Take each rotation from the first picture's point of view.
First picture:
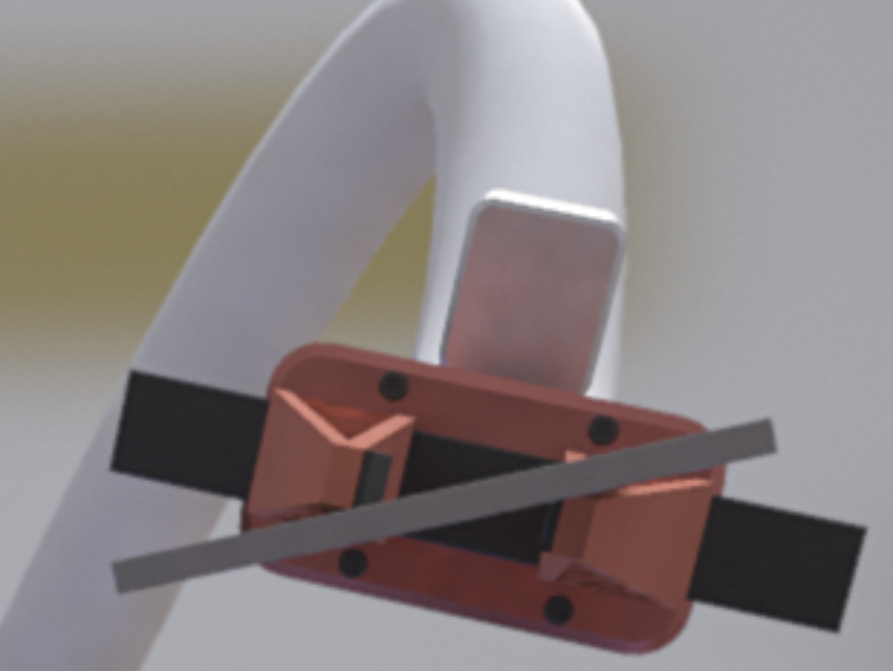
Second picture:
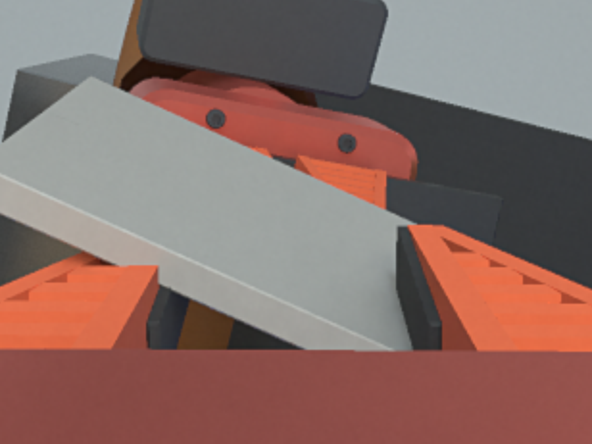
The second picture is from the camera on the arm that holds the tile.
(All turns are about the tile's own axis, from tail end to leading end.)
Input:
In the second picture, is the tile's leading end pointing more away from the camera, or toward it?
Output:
Away
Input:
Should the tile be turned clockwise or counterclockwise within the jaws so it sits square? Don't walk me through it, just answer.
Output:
Clockwise
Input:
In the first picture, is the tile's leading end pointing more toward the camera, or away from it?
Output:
Toward
